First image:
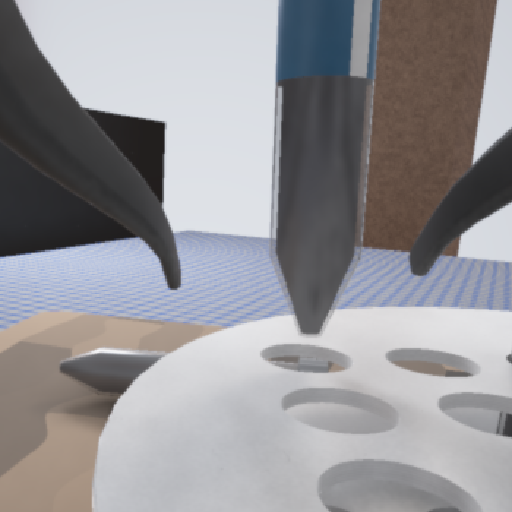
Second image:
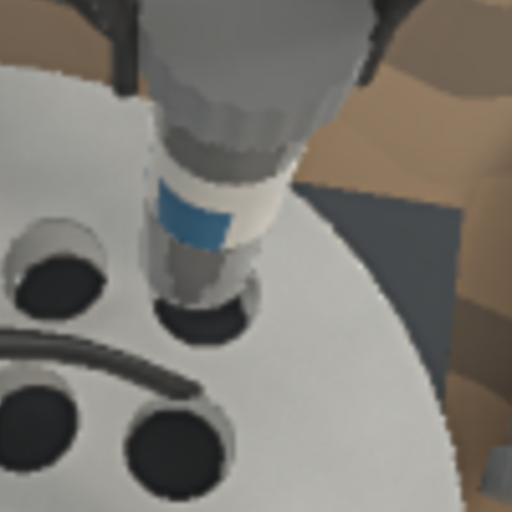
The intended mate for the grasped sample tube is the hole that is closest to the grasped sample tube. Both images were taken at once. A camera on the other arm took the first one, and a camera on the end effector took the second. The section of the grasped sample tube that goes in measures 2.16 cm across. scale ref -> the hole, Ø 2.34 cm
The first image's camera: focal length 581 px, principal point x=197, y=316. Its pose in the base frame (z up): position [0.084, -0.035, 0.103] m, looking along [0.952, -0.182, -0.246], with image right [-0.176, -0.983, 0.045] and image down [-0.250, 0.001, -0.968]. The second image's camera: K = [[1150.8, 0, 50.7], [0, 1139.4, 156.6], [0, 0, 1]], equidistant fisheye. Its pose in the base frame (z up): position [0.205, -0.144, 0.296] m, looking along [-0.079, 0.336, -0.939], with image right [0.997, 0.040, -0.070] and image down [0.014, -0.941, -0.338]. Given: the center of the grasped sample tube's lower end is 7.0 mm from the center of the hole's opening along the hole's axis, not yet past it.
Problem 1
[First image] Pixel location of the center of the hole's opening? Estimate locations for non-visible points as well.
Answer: x=306, y=357
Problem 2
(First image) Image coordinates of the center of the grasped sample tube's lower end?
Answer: x=310, y=335
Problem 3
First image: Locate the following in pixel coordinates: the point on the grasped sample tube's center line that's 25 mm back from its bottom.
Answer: x=315, y=233
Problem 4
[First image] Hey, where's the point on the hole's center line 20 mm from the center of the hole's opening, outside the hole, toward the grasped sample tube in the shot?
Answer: x=313, y=280
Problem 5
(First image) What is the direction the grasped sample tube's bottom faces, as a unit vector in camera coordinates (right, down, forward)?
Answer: [-0.01, 0.97, 0.23]
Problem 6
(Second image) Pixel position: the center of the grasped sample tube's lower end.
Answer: x=189, y=281
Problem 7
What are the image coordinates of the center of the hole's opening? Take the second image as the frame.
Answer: x=205, y=294
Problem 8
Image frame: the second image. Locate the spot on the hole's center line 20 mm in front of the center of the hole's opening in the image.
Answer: x=211, y=271
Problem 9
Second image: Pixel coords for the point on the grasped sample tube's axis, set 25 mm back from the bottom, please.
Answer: x=198, y=246
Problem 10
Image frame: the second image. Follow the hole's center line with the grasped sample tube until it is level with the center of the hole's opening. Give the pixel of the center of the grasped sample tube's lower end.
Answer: x=187, y=289
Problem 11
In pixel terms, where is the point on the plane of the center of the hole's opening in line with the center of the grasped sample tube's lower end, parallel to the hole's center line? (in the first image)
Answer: x=307, y=362
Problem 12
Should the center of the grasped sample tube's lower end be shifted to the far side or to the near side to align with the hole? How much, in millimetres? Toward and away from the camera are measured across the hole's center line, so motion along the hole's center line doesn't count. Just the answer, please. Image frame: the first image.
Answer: 3.9 mm to the far side
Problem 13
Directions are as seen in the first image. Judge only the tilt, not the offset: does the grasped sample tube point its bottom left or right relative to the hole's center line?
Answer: right
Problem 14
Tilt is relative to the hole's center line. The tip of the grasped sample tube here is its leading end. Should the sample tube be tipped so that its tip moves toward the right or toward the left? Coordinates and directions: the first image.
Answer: Its tip should move toward the left.
